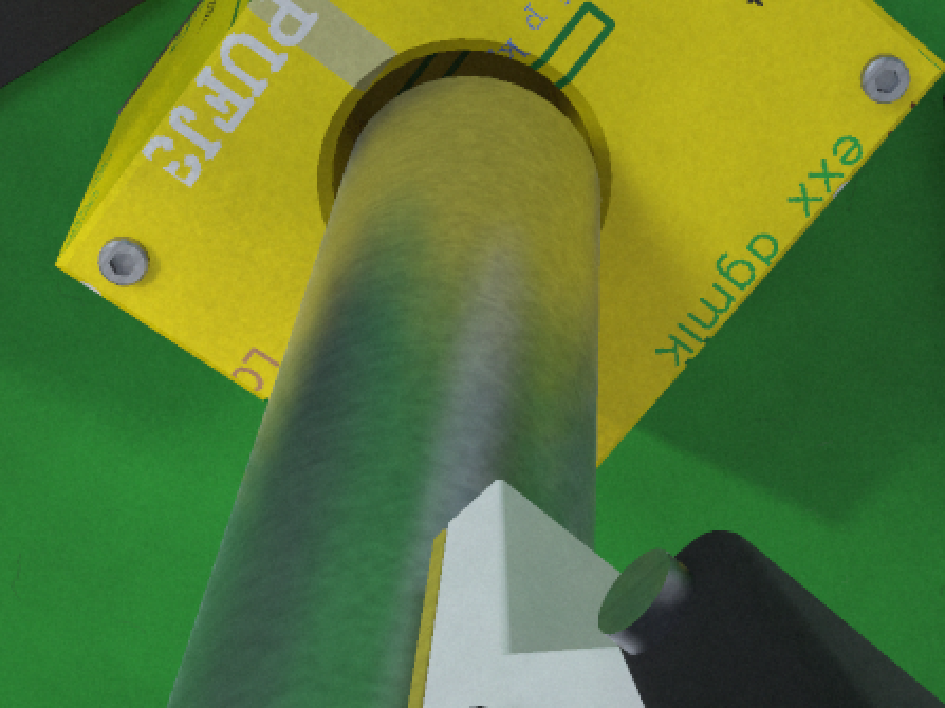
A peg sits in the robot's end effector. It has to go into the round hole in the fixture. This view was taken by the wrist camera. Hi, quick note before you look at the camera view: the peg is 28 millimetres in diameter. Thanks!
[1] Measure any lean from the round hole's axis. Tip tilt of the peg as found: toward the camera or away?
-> As found, the tip is tilted 4° toward the camera.
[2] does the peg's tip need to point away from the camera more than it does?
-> yes
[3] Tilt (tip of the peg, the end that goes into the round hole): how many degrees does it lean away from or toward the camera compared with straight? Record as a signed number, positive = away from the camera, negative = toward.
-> -4°
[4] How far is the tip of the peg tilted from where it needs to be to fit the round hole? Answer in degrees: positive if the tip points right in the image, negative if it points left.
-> +8°
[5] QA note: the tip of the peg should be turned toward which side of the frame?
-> Left
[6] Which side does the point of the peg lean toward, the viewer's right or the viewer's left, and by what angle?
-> The viewer's right, 8°
